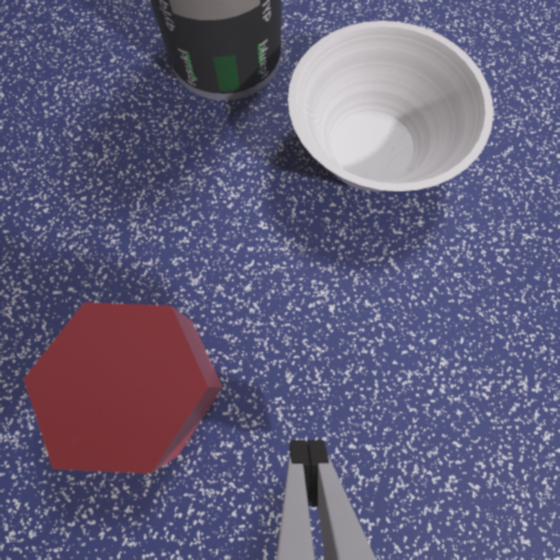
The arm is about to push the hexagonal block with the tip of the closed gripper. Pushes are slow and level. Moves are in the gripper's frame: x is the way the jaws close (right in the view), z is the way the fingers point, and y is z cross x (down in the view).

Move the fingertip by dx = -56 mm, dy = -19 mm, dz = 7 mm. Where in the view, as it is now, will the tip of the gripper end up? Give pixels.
(161, 404)

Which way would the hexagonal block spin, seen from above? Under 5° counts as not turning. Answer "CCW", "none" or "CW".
none

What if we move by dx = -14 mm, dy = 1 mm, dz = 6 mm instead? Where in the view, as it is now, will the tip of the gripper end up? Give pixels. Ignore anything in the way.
(269, 451)

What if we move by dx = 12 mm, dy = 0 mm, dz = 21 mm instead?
(332, 431)

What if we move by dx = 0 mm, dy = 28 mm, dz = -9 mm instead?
(309, 549)

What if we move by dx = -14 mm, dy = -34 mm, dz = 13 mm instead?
(269, 360)

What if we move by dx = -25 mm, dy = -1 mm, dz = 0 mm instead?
(241, 456)
